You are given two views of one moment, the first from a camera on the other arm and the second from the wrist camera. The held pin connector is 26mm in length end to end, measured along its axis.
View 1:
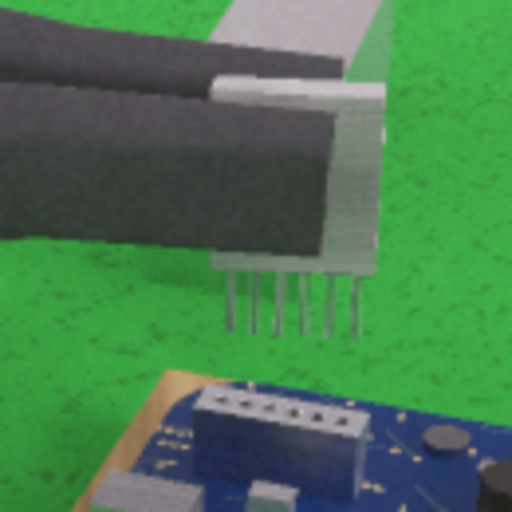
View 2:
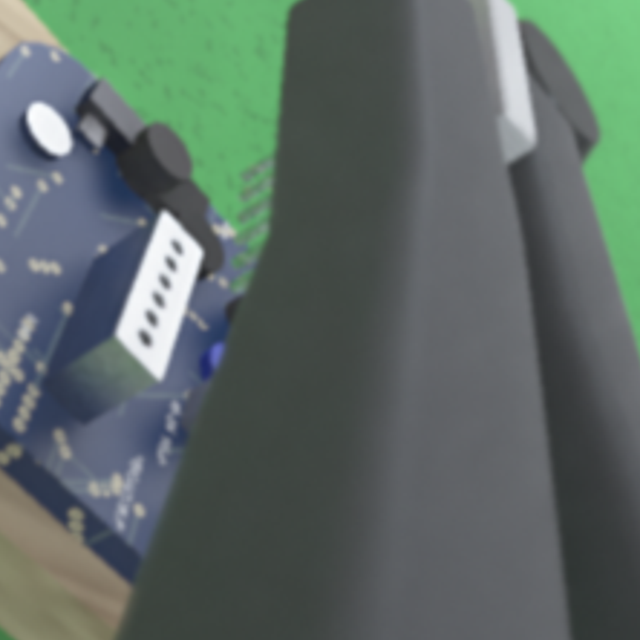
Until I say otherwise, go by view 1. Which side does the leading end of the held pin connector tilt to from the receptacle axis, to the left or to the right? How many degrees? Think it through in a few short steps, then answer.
Leading end at (291, 334)
20 mm back along its center line: (297, 142)
If it were straight, that would be at (303, 145)
The difference has a component of 6.4 px to the left
At about 10.52 px/mm, that's 6.4 / 10.52 = 0.6 mm
Its back end leans asin(0.6 / 20) = 2° that way, so its leading end points to the right
Answer: 2 degrees right
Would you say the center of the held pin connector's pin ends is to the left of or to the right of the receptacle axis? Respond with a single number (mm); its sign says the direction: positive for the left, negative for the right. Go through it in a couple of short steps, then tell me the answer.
Leading end at (291, 334), receptacle at (281, 410)
Gap along the axis ≈ 8.5 mm
Pushed straight in, it lands at (287, 407)
Its miss has a component of 5.4 px to the right
Scale that way ≈ 9.58 px/mm
Offset = 5.4 / 9.58 = 0.6 mm
Answer: -0.6
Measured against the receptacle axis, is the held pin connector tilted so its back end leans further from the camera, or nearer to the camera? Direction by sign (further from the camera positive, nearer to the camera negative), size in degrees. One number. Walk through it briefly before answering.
If it were straight, the held pin connector would be seen about 62° from end-on
It's seen about 64° from end-on
Its back end leans 64 - 62 = 2° further from the camera, so its leading end points nearer to the camera
Answer: 2
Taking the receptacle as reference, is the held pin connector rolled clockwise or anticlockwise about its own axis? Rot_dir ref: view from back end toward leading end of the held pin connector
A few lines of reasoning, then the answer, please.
Across its leading end, its midline runs from (226, 331) to (357, 338)
Matched to the receptacle, that would run from (228, 325) to (355, 343)
So it's rolled about 11° anticlockwise
Answer: anticlockwise
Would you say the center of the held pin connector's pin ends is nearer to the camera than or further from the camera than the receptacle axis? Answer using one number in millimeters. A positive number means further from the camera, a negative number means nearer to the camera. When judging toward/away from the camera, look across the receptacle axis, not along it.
0.5
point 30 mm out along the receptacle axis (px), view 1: (298, 131)
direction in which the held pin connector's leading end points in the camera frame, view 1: [-0.01, 0.79, 0.61]
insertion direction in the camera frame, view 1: [-0.04, 0.77, 0.63]
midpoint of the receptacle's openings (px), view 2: (162, 290)
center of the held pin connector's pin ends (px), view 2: (238, 230)
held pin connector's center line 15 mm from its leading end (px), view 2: (393, 132)
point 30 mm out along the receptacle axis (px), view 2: (474, 94)
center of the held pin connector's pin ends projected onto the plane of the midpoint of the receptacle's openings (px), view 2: (158, 281)
